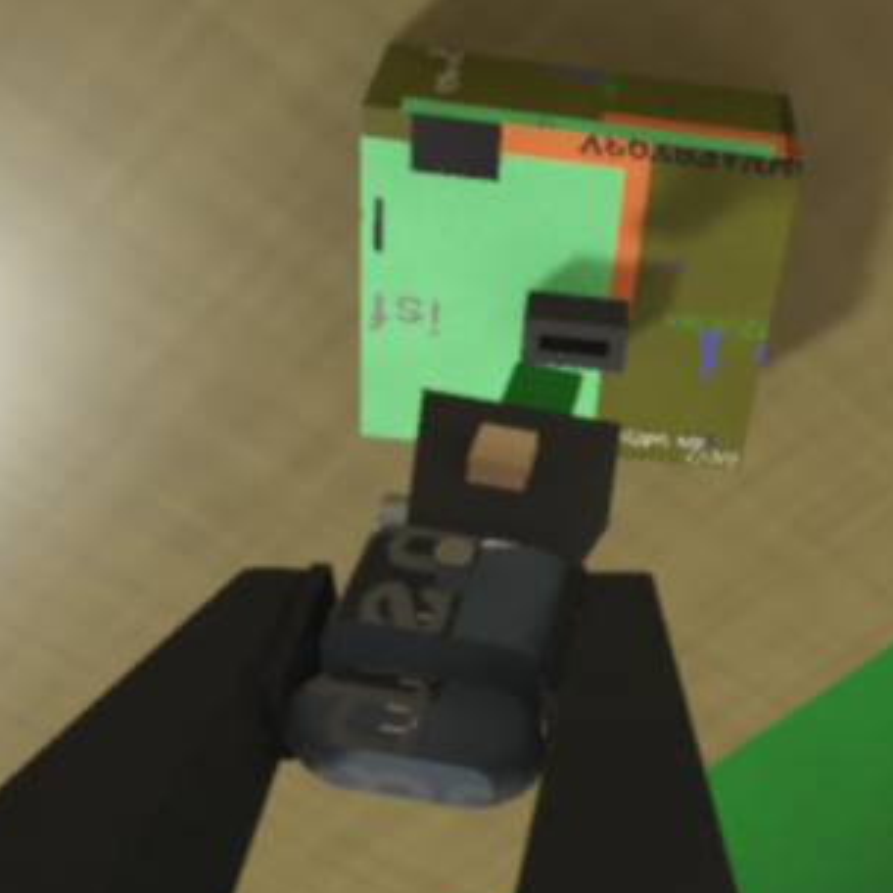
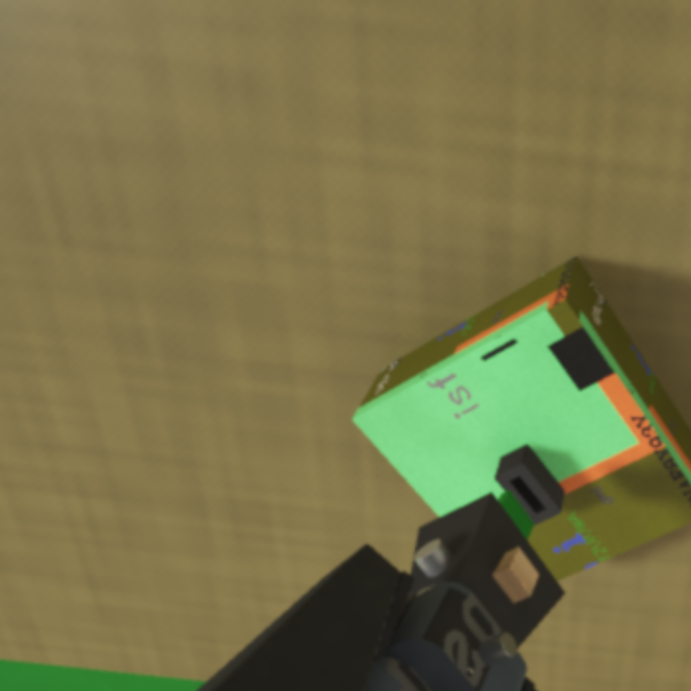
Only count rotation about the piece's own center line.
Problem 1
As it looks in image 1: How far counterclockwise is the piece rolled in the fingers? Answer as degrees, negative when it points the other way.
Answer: -9
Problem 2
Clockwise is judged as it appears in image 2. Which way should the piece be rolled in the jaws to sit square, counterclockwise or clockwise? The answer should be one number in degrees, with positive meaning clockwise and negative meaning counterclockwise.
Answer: -9
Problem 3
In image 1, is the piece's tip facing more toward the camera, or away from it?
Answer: Away
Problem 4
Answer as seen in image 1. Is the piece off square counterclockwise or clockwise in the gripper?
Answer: Clockwise
